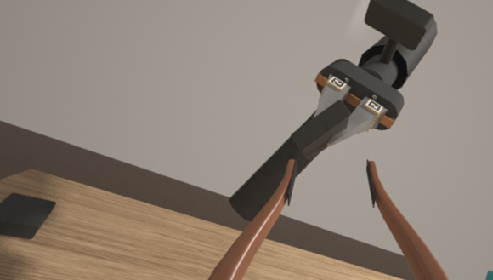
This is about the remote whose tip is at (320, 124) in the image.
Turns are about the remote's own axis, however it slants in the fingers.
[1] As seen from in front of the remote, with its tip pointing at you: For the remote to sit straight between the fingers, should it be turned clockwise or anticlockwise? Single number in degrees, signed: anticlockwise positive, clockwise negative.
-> +20
